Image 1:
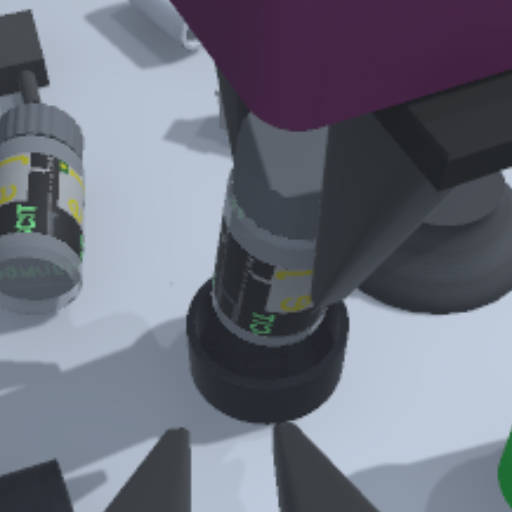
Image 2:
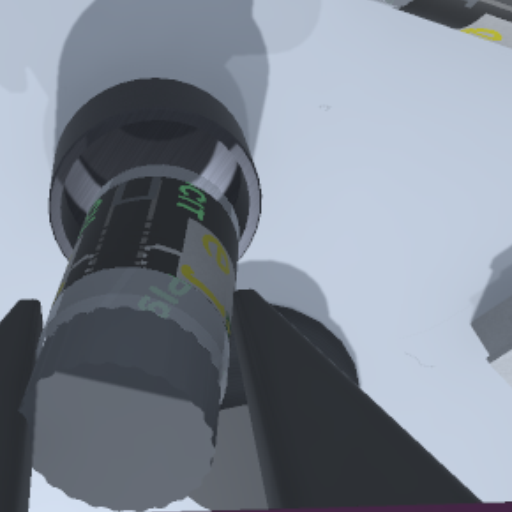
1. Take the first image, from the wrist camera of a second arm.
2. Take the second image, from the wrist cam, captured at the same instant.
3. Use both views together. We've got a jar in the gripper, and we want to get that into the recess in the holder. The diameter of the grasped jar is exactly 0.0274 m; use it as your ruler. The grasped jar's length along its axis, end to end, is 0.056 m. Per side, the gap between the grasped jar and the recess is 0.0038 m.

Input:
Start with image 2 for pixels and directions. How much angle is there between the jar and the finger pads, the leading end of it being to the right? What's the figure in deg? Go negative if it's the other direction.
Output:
9.8
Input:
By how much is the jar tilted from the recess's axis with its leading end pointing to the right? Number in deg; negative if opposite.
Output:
9.6
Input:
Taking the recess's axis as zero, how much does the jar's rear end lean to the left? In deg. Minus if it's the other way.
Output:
9.6
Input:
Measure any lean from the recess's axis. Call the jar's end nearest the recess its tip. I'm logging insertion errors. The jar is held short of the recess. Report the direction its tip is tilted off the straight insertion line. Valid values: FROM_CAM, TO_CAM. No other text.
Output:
TO_CAM
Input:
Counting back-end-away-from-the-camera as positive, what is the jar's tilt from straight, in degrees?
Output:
1.9 degrees
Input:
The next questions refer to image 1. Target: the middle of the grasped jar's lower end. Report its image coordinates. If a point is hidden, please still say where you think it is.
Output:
(268,299)
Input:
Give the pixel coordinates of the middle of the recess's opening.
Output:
(266,320)
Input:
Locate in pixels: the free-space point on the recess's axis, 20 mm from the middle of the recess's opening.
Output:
(268,266)
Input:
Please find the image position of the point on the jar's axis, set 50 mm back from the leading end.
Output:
(303,163)
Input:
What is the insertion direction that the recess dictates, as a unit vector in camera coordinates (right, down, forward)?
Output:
[0.07, 0.52, 0.85]
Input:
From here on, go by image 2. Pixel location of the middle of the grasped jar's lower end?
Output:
(162,228)
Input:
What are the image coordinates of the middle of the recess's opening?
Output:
(154,209)
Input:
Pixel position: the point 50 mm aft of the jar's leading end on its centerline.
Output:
(120,413)
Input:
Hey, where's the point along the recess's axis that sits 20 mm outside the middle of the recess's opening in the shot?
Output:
(159,262)
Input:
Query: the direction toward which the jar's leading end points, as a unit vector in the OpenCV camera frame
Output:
[0.20, -0.55, 0.81]
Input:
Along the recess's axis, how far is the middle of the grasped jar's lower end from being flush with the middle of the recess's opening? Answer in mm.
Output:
6.2 mm
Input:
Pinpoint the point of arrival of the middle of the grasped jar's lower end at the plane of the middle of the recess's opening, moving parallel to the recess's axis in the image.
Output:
(161,213)
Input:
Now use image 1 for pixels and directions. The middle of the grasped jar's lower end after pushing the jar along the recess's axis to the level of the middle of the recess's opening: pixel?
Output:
(267,315)
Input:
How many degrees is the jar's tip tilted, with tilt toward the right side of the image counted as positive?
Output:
-6.6°
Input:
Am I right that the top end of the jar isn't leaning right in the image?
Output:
No
